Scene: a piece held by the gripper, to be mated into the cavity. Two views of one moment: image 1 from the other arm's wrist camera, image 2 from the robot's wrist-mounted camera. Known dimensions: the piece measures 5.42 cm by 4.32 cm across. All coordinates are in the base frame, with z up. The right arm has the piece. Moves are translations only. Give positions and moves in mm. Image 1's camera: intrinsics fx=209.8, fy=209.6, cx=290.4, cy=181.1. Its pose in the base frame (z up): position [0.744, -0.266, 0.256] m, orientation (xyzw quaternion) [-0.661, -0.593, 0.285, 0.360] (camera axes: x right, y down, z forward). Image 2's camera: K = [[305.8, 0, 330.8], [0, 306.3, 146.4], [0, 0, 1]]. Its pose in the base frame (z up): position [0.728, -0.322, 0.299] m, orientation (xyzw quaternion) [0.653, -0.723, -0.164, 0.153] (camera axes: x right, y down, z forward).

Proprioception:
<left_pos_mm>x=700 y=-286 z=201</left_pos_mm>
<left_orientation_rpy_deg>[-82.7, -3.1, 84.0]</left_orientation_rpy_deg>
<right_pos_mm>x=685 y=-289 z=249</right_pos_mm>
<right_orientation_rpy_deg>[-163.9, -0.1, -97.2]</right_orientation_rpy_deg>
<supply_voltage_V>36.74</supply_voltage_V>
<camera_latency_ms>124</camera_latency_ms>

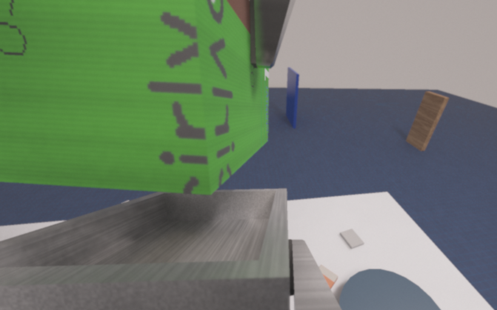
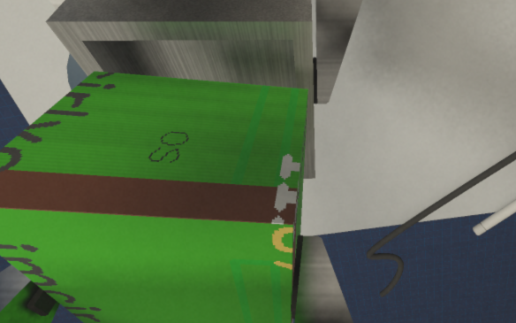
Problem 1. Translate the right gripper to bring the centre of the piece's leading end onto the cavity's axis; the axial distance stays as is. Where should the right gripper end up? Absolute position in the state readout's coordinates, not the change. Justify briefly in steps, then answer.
Now at x=685 y=-289 z=249
Move by x=0 y=3 z=0
x: 685 + 0 = 685
y: -289 + 3 = -286
z: 249 + 0 = 249
=> x=685 y=-286 z=249
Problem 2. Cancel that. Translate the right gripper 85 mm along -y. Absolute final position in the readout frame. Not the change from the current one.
x=685 y=-374 z=249
